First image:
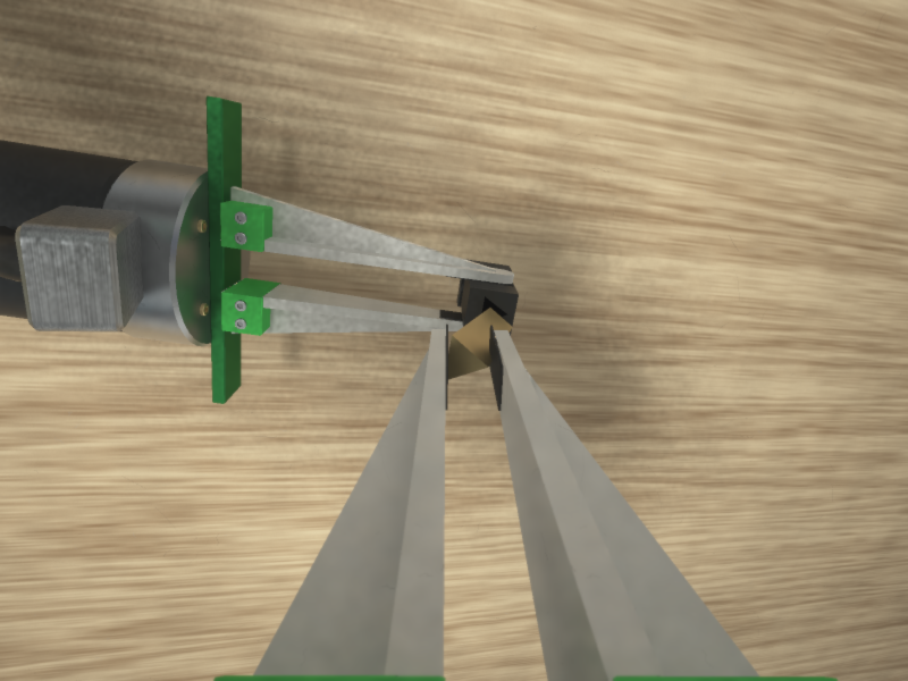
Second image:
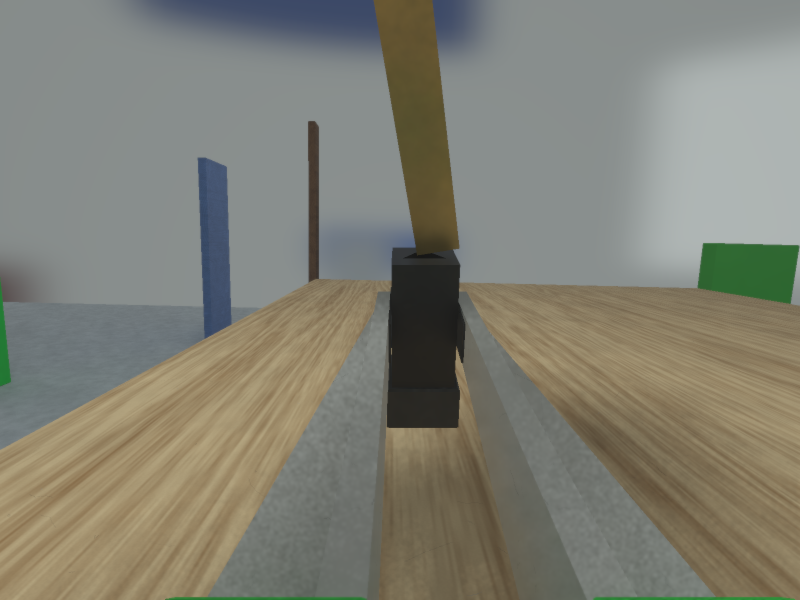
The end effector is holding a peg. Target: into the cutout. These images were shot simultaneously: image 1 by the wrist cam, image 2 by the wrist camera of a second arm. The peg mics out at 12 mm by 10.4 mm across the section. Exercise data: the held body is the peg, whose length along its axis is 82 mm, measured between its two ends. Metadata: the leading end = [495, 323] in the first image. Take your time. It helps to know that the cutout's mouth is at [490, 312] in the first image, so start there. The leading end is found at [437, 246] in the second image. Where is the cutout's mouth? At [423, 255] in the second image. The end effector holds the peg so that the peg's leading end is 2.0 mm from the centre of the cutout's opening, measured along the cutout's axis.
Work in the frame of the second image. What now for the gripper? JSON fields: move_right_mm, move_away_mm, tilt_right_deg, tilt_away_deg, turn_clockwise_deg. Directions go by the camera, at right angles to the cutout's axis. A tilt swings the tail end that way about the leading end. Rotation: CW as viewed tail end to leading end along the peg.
{"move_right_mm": -3.8, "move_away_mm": -2.9, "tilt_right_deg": 9, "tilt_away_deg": 14, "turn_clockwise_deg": -1}
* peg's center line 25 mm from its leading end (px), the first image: [488, 331]
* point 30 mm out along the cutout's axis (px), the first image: [497, 337]
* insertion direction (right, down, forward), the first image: [-0.01, -0.35, 0.94]
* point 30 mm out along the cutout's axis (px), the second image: [426, 142]
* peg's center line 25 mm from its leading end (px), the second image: [425, 159]
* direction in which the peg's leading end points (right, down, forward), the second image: [0.17, 0.82, 0.54]
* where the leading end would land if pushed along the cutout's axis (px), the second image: [437, 253]
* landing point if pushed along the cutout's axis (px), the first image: [495, 322]
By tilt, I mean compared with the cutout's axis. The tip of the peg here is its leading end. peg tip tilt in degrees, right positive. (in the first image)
8
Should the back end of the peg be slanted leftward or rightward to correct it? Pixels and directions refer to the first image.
It should be slanted rightward.
